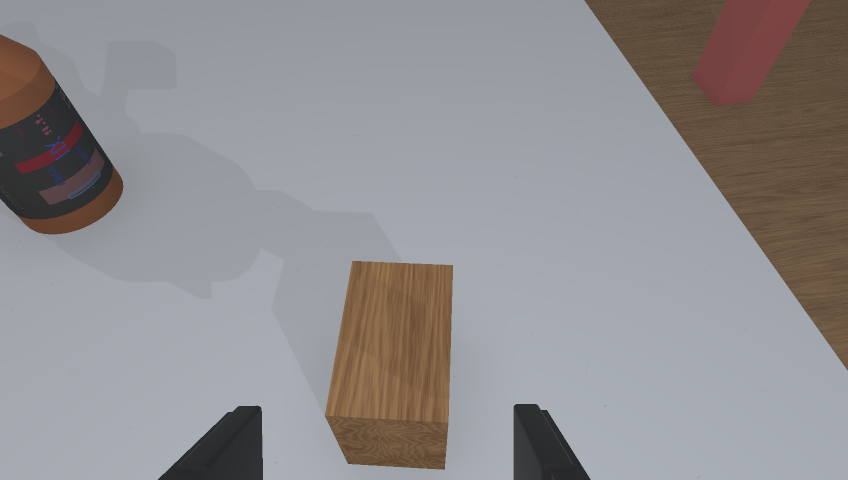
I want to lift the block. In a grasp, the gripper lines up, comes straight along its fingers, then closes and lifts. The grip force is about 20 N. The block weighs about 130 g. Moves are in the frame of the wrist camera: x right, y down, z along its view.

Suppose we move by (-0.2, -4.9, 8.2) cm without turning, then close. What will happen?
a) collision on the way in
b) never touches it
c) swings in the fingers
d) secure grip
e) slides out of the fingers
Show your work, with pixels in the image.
Open fingertips: (317, 263) and (476, 261)
Their height above the table: 7.0 cm
Way in: clear.
The fingers overlap it by 0.5 cm from their tips.
Width at the pads: 4.4 cm
Once gripped, the pads press on it head-on.
Weight: about 130 g
Center of mass: (399, 367)
The pads can hold that.
Answer: d

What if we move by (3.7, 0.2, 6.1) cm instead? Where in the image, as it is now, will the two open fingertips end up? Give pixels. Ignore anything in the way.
(404, 393) and (580, 392)

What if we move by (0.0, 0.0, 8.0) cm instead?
(320, 375) and (481, 373)

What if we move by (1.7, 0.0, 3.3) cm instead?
(343, 410) and (547, 409)

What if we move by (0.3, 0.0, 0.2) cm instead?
(274, 447) and (522, 446)

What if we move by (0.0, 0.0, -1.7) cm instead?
(241, 478) and (525, 477)

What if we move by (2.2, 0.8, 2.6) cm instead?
(353, 442) and (564, 440)

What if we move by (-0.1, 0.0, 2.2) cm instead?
(281, 422) and (499, 421)

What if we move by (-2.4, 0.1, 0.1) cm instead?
(177, 452) and (425, 450)
